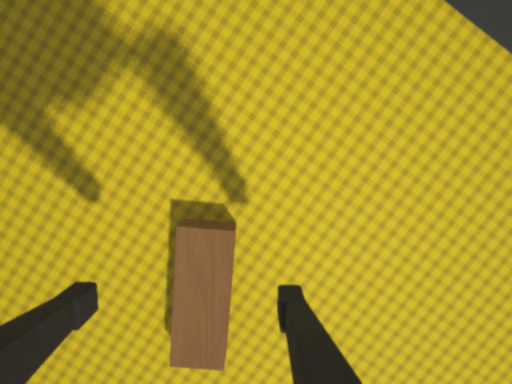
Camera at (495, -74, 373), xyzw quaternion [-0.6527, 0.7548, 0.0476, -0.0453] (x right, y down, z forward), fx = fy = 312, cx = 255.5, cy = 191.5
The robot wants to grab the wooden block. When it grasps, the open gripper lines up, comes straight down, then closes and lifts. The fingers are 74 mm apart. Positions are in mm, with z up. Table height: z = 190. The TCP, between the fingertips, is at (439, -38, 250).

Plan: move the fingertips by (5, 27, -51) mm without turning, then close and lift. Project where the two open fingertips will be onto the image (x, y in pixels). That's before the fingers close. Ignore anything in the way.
(94, 254) and (223, 256)

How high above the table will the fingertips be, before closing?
9 mm

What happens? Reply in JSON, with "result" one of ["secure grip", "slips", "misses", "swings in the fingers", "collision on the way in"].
{"result": "collision on the way in"}

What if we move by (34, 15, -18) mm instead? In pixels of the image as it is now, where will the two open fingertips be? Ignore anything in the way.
(69, 214) and (231, 216)

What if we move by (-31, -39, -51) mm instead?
(217, 296) and (343, 298)

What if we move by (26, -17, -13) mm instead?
(137, 222) and (304, 225)

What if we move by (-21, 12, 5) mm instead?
(73, 355) and (255, 357)

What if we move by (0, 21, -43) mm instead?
(99, 265) and (233, 267)

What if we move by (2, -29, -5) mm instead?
(171, 276) and (343, 279)

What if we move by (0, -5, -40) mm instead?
(144, 260) and (281, 262)
